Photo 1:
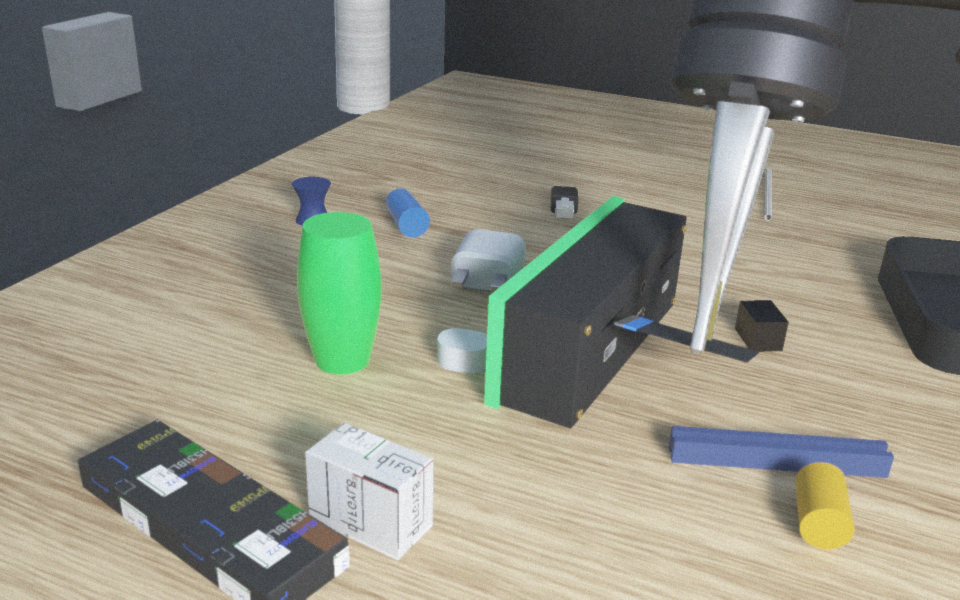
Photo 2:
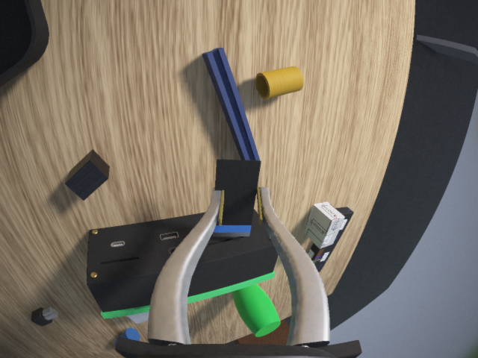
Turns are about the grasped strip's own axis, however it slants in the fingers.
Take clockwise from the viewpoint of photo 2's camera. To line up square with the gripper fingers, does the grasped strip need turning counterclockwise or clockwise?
Clockwise
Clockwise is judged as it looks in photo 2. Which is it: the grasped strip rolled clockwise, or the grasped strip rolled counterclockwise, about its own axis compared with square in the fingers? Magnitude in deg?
Counterclockwise, 7.9°
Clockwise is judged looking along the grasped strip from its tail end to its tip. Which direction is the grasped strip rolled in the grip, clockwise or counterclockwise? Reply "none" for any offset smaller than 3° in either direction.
Counterclockwise
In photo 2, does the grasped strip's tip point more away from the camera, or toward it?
Away
